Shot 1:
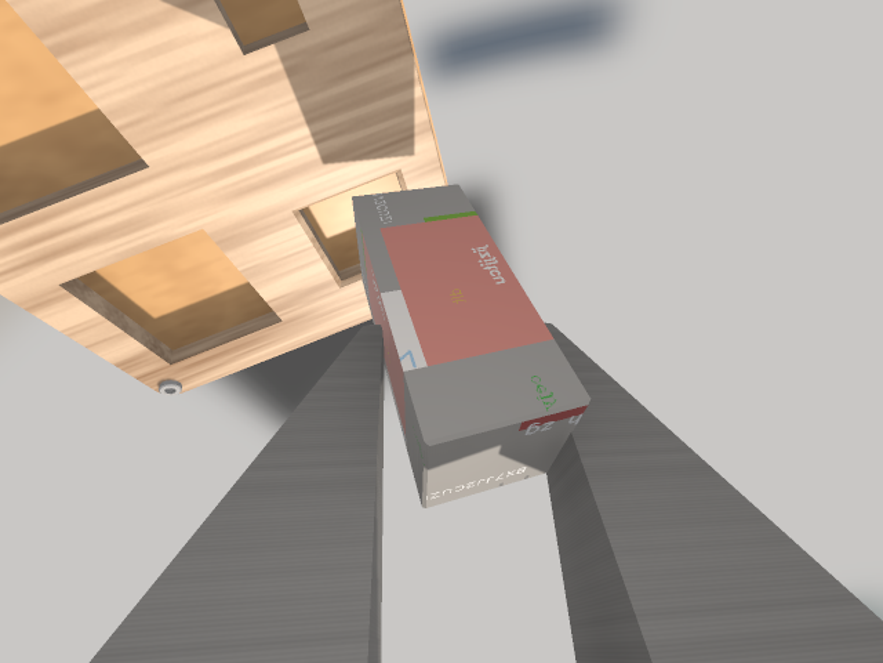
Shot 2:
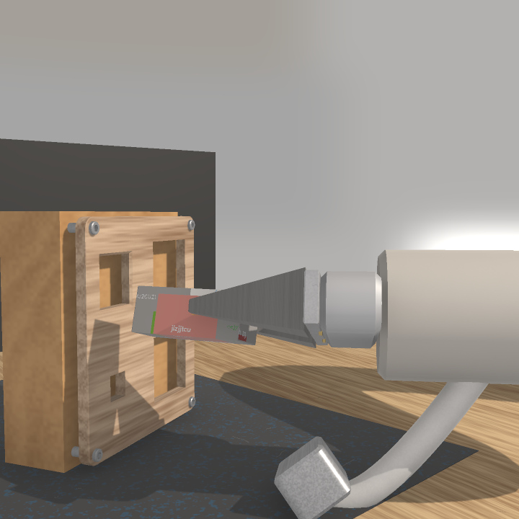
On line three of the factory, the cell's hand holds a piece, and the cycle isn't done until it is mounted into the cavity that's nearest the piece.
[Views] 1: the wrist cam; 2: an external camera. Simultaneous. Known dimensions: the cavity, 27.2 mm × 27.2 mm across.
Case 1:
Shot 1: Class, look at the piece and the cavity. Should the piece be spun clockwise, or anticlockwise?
anticlockwise
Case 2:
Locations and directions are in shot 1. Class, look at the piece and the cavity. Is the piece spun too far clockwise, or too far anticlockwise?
clockwise
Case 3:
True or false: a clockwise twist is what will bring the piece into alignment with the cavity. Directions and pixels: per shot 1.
False
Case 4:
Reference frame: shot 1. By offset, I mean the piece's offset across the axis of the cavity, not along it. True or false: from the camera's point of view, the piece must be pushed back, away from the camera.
True
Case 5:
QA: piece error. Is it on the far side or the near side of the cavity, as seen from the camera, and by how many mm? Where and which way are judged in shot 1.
Near side, 13.8 mm
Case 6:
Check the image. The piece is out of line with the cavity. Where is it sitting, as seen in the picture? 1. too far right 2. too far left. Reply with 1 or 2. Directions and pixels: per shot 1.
1
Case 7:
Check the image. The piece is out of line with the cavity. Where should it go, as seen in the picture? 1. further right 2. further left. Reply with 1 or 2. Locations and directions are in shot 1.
2
